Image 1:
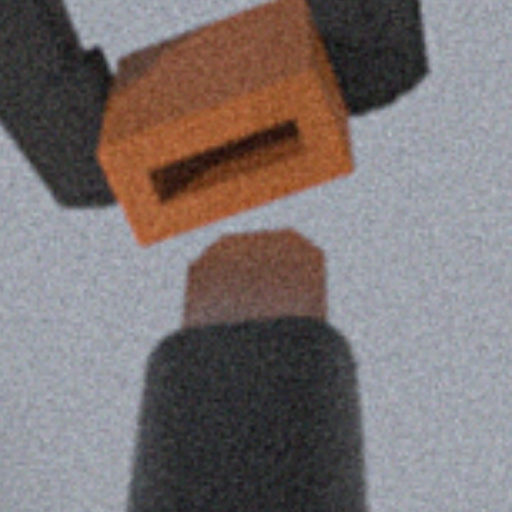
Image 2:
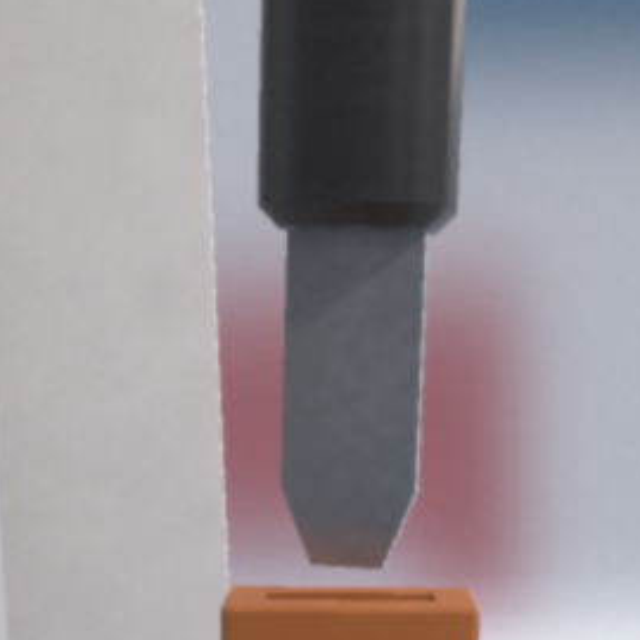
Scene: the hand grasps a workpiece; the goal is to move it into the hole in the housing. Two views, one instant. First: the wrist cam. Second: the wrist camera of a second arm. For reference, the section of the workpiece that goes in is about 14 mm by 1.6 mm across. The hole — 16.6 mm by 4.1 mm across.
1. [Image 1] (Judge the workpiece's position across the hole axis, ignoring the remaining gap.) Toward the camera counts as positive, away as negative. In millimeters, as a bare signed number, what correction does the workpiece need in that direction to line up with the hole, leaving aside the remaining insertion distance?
7.3

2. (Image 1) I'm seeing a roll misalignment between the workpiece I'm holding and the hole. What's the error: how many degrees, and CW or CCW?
14° CW

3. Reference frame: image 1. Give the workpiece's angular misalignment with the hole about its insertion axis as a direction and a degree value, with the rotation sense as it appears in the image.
clockwise 14 deg

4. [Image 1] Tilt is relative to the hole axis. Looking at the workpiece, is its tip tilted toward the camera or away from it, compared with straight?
toward

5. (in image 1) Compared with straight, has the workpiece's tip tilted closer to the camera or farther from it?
Closer to the camera.
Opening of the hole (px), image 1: (227, 162)
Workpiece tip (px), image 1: (257, 234)
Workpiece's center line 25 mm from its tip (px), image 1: (254, 341)
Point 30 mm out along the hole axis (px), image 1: (222, 276)
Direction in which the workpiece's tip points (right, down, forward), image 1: [0.01, -0.48, 0.88]
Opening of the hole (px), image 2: (350, 596)
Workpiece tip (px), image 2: (346, 566)
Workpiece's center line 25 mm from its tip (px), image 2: (354, 318)
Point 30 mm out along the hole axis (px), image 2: (353, 280)
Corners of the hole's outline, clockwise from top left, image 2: (266, 592), (433, 593), (436, 601), (264, 599)
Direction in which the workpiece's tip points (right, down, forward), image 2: [-0.03, 0.98, 0.19]
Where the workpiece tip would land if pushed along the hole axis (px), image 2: (346, 582)
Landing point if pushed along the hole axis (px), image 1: (257, 228)
